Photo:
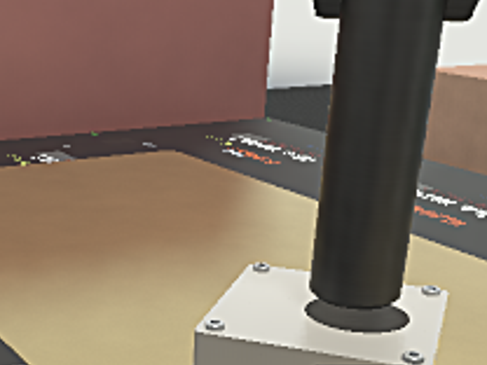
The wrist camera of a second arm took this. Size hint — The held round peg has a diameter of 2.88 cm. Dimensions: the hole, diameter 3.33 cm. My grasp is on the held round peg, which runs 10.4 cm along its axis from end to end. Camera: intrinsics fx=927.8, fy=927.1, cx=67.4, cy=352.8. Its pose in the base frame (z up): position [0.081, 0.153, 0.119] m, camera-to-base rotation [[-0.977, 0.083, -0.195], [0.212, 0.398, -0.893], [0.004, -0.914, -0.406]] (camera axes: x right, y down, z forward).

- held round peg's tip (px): (353, 295)
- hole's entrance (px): (356, 313)
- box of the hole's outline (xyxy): [304, 295, 409, 333]
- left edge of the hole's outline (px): (304, 307)
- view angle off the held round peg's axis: 70.6°
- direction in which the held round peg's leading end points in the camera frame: [0.00, 0.91, 0.41]
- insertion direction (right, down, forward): [0.00, 0.91, 0.41]
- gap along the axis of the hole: 6.1 mm
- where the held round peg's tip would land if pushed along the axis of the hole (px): (351, 313)
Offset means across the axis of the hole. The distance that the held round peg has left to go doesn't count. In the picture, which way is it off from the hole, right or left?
left
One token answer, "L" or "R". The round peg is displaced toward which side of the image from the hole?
L
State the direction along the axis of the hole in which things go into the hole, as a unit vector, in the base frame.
[0.00, 0.00, -1.00]
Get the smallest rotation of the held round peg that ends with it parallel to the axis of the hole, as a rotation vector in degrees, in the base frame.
[0, 0, 0]
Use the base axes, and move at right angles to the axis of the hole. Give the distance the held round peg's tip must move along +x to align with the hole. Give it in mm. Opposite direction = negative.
-1.6
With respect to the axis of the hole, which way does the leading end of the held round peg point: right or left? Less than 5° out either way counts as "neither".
neither
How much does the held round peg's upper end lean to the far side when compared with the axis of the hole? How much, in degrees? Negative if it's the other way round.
0.0
